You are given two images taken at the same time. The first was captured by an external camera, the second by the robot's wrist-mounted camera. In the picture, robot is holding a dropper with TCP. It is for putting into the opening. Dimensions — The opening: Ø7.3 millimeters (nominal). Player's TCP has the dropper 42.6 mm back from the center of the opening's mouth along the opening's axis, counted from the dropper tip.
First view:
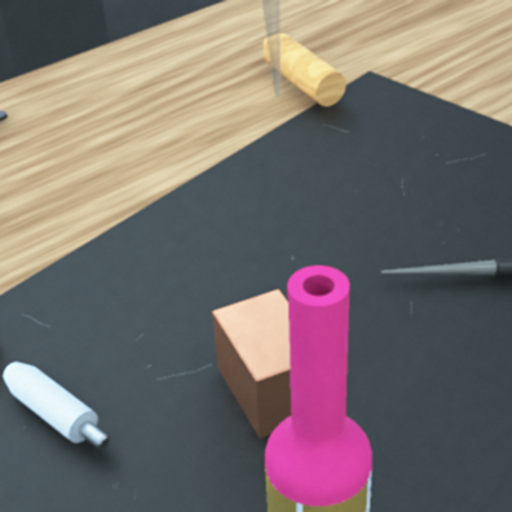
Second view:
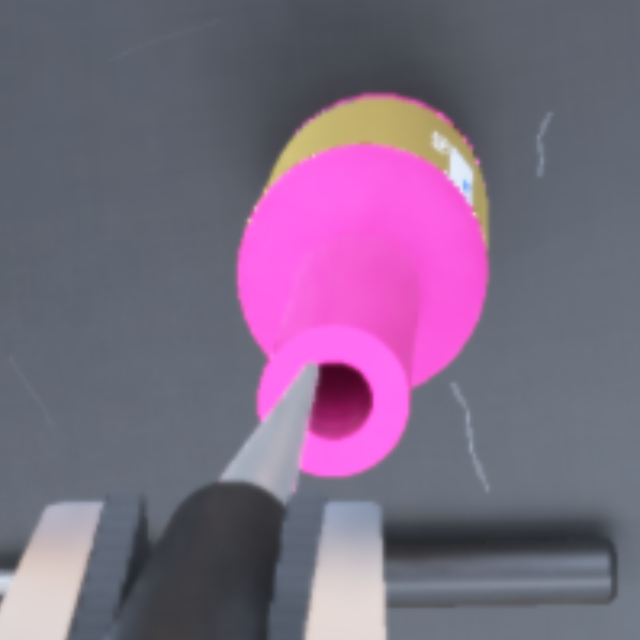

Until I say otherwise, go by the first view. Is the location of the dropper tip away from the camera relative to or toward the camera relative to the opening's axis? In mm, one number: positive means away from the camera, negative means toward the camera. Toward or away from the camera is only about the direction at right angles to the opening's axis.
10
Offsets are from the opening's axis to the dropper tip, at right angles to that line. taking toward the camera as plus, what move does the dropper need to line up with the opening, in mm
+10 mm
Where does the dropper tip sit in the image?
(277, 95)
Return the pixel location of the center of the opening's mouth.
(318, 285)
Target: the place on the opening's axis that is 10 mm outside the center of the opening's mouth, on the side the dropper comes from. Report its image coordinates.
(318, 250)
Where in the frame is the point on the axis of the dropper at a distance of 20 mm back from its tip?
(271, 1)
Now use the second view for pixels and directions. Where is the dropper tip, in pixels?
(311, 369)
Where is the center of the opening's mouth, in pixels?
(333, 400)
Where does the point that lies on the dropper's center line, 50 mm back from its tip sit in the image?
(223, 567)
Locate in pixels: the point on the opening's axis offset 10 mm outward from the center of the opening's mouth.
(327, 428)
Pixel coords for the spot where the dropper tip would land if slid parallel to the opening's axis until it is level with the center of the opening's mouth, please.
(340, 261)
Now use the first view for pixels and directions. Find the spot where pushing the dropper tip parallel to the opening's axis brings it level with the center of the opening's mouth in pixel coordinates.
(282, 258)
